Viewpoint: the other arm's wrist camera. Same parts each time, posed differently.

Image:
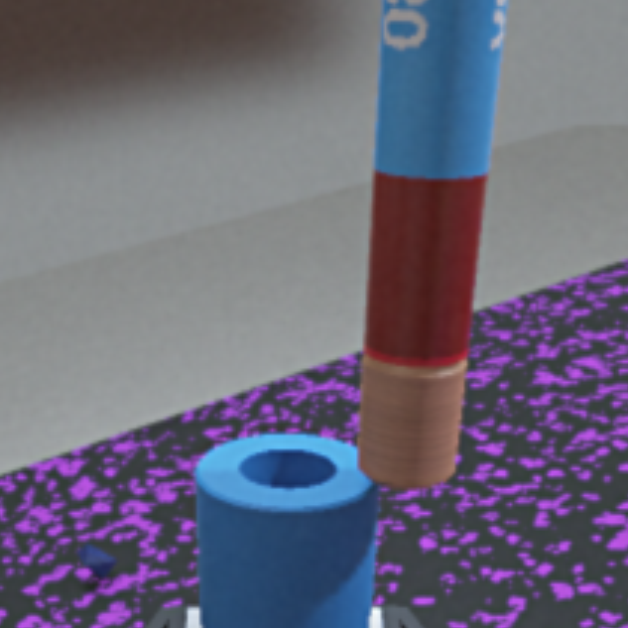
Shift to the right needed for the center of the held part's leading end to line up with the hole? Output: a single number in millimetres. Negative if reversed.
-13.0

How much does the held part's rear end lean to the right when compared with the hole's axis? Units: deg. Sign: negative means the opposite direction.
0

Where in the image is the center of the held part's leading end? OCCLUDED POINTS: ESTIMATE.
(404, 473)

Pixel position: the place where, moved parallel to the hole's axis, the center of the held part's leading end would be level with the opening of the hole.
(403, 487)

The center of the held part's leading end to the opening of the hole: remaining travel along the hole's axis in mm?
1.7 mm

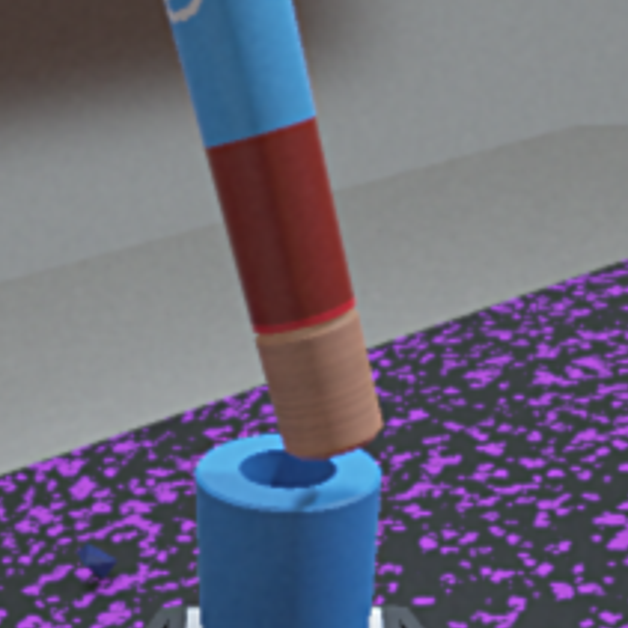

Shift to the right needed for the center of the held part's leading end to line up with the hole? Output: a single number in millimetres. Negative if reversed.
-5.0

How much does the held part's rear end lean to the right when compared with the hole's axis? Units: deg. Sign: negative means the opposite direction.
-15

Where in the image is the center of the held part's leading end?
(334, 443)

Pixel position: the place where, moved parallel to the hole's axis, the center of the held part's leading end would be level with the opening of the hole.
(332, 493)

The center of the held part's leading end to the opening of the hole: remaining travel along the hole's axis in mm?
5.8 mm

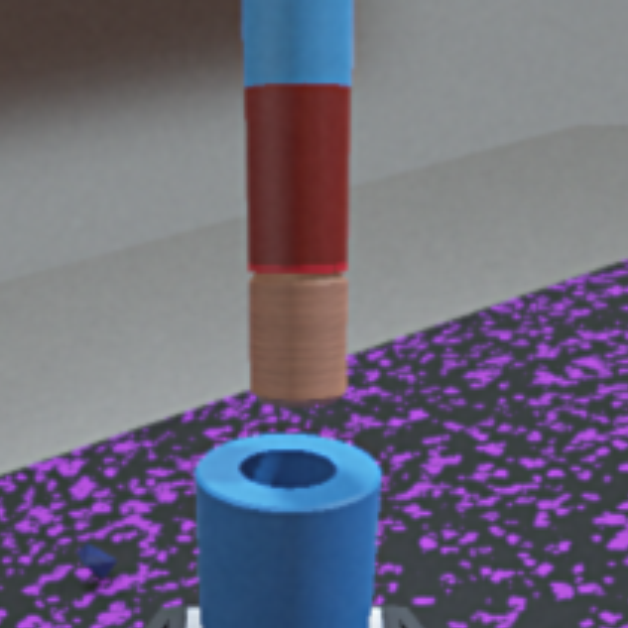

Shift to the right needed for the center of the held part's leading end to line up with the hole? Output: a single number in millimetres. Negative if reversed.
-0.9

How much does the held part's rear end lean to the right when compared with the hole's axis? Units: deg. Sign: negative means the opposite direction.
-1

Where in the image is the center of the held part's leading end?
(297, 400)

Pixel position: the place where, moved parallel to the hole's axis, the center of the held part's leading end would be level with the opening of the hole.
(296, 464)

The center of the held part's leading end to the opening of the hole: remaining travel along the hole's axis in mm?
7.7 mm

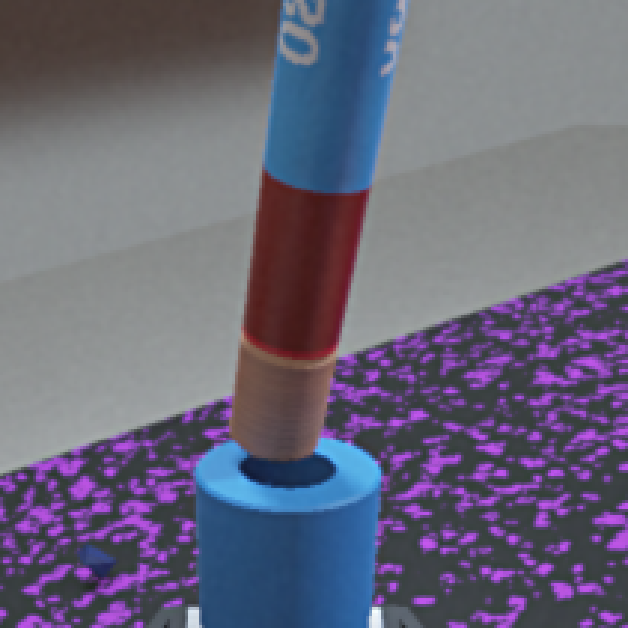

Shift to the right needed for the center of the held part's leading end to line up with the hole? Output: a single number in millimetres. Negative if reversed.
1.7

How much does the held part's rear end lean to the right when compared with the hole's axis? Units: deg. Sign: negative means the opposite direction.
8

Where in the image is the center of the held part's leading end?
(273, 441)

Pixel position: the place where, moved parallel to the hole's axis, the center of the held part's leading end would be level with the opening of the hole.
(273, 455)

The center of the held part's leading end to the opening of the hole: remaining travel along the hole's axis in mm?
1.7 mm

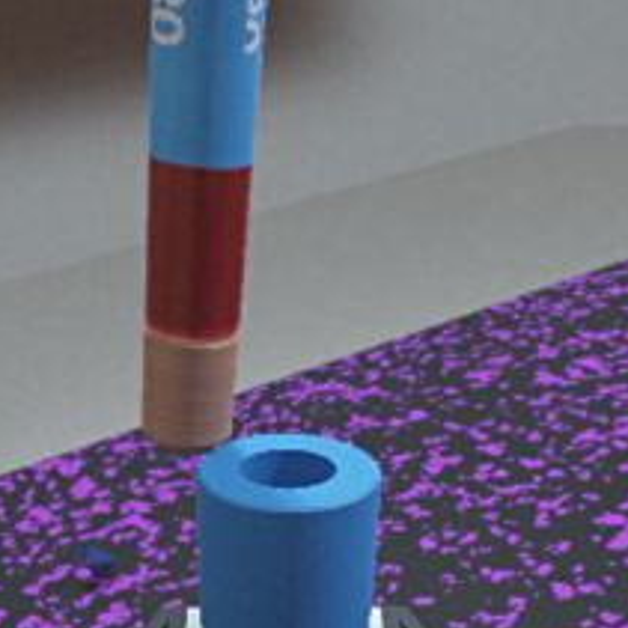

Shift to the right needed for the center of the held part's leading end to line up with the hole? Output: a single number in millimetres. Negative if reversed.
11.8

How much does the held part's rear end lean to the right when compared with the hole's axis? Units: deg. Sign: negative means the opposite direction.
5

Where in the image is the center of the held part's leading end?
(186, 434)

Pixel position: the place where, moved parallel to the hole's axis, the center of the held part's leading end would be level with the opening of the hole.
(186, 444)

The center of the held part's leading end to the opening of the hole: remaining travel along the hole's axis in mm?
1.2 mm

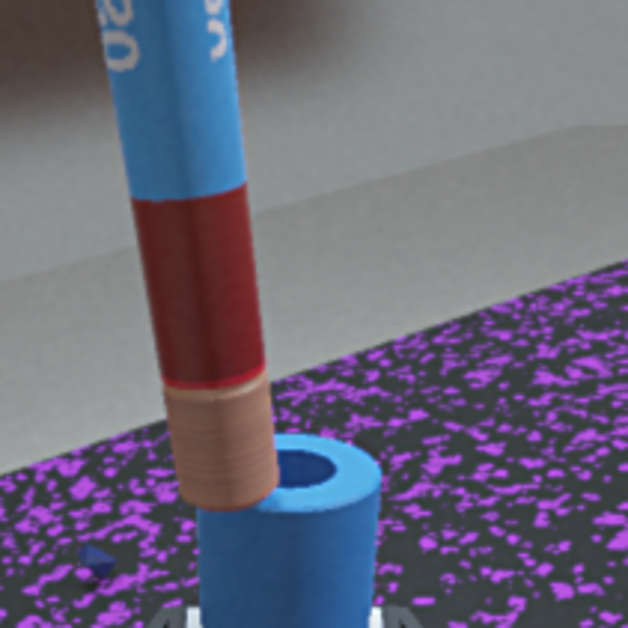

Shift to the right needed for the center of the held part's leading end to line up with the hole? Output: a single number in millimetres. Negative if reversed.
6.4

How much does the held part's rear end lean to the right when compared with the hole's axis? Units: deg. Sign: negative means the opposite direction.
-6

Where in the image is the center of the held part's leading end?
(230, 492)

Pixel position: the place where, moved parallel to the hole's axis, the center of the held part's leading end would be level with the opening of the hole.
(230, 500)

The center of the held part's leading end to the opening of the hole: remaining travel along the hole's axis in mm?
0.9 mm
